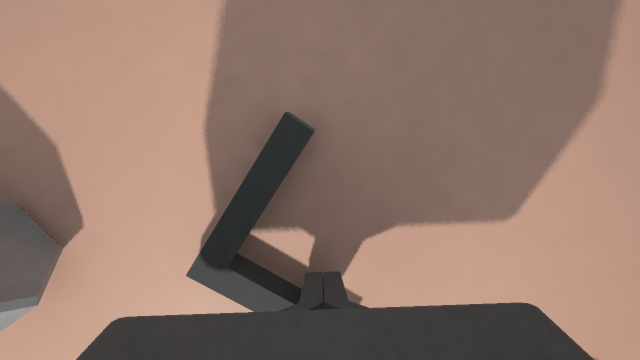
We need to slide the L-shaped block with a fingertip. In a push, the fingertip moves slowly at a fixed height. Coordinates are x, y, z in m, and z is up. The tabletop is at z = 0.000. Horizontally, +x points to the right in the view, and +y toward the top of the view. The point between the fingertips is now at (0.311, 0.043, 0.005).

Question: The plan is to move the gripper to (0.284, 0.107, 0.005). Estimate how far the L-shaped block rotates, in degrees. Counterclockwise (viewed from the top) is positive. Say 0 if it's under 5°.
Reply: 17
